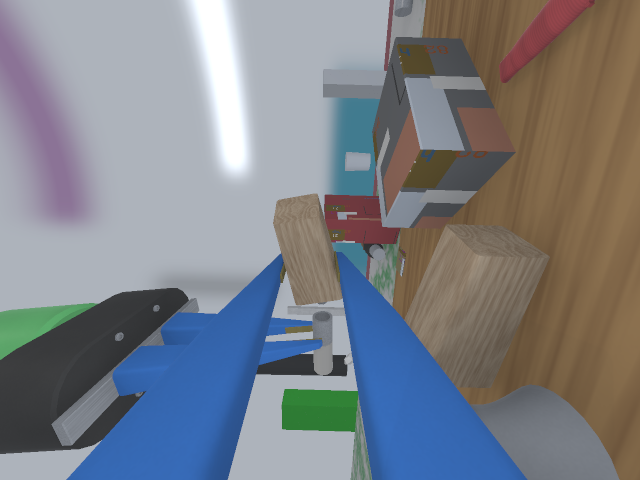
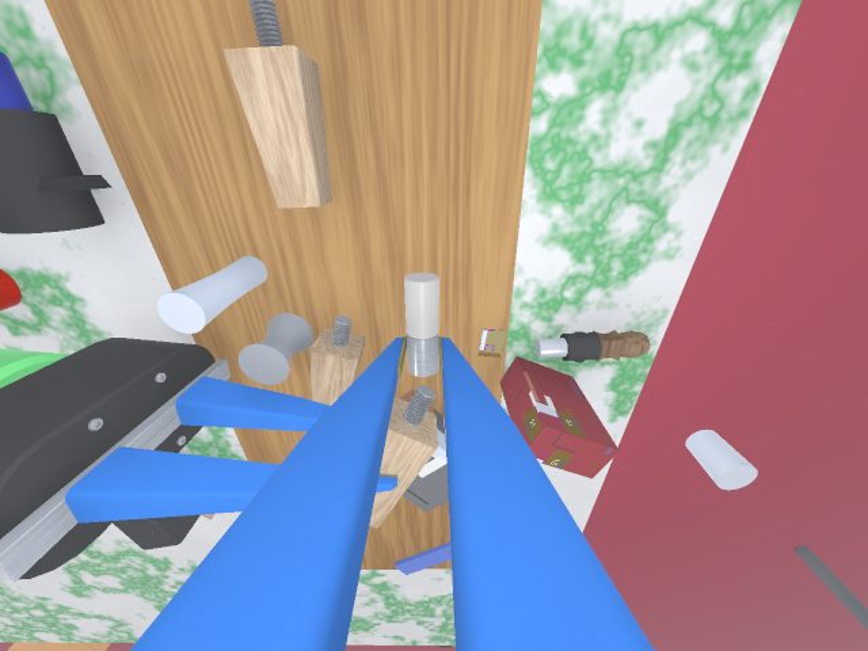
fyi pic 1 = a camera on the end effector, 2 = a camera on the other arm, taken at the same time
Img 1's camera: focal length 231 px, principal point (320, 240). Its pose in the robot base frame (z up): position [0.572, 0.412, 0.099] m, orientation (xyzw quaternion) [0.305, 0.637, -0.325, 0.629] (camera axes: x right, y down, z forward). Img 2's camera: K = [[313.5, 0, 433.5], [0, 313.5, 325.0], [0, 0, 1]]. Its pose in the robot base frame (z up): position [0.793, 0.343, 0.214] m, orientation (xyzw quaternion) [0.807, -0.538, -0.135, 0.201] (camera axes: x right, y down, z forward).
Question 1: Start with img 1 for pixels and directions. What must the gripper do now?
Swing the grasped part's back end 8.6° to the right and 27.4° away from the viewer, pivoting on its leading end. Move the grasped part 1.6 mm toward the viewer. Then push it straight in.
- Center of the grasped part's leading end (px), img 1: (322, 298)
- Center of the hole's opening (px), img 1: (322, 316)
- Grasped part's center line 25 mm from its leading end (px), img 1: (315, 275)
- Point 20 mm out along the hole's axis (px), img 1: (322, 290)
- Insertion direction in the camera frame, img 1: [0.02, 0.97, 0.25]
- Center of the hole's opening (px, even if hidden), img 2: (423, 368)
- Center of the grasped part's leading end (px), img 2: (427, 390)
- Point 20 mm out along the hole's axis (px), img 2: (424, 402)
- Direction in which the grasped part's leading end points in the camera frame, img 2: [0.46, -0.86, -0.25]
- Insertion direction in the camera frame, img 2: [0.00, -0.90, -0.43]
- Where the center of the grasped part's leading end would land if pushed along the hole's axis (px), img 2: (426, 368)
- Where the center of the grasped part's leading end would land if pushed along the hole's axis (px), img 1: (322, 315)
